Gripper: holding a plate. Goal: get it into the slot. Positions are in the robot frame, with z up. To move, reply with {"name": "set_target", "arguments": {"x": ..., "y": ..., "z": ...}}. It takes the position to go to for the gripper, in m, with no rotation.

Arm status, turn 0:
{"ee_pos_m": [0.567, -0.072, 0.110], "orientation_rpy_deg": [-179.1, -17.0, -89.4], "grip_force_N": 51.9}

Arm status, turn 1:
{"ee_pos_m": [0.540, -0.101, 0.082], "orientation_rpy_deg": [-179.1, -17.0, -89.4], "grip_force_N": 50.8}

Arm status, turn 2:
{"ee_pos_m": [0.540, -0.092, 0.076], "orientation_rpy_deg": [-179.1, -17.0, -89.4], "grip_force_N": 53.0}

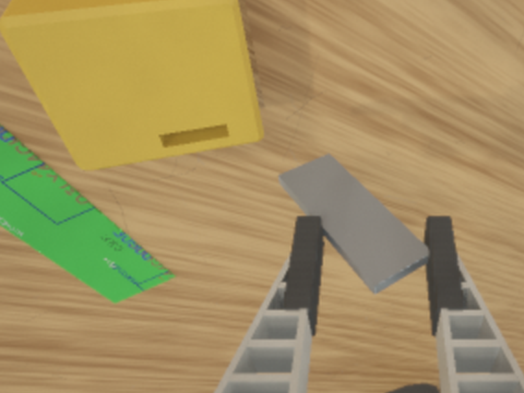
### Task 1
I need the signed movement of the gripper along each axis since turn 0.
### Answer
[-0.027, -0.020, -0.034]

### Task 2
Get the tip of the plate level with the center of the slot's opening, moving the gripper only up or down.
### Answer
{"name": "set_target", "arguments": {"x": 0.540, "y": -0.092, "z": 0.065}}

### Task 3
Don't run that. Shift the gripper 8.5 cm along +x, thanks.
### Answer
{"name": "set_target", "arguments": {"x": 0.625, "y": -0.092, "z": 0.076}}

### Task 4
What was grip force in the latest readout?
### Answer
53.0 N
